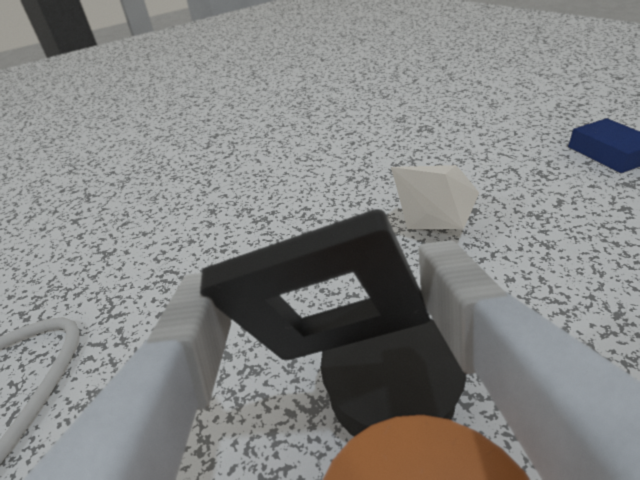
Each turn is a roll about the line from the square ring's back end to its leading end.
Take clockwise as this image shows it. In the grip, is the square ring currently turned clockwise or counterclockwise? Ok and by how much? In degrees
counterclockwise, 18 degrees
